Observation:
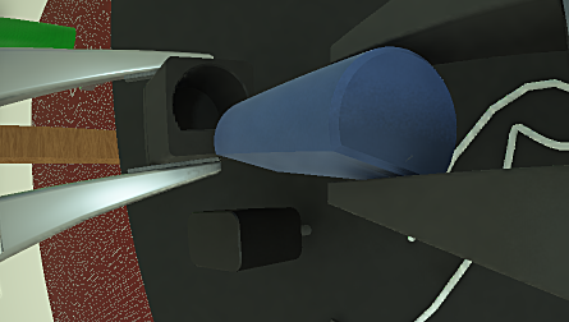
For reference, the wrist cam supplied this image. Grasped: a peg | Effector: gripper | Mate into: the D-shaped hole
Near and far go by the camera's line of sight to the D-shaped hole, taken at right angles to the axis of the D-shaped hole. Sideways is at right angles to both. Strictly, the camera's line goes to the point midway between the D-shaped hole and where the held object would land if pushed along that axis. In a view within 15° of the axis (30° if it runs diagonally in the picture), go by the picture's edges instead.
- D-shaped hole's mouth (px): (212, 104)
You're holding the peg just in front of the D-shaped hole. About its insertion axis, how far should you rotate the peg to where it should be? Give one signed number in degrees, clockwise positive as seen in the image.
-19°
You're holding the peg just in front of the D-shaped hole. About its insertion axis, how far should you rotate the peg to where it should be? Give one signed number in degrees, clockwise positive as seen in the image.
-19°
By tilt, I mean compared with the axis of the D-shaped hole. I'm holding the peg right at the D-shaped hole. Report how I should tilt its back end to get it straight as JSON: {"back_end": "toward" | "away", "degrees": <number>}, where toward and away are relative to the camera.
{"back_end": "away", "degrees": 13}
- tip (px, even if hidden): (252, 140)
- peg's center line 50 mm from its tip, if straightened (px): (341, 110)
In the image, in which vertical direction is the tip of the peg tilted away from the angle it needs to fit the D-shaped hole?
Up
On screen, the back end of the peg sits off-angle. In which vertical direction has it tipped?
Down
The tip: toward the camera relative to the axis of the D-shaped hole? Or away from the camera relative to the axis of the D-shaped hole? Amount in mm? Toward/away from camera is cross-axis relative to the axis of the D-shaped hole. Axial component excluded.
away, 6.9 mm
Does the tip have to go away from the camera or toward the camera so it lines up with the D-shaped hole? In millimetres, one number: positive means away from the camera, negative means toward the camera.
-6.9
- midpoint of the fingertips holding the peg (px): (343, 126)
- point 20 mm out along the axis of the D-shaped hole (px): (237, 89)
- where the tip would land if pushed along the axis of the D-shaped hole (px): (248, 142)
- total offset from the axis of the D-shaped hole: 19.8 mm
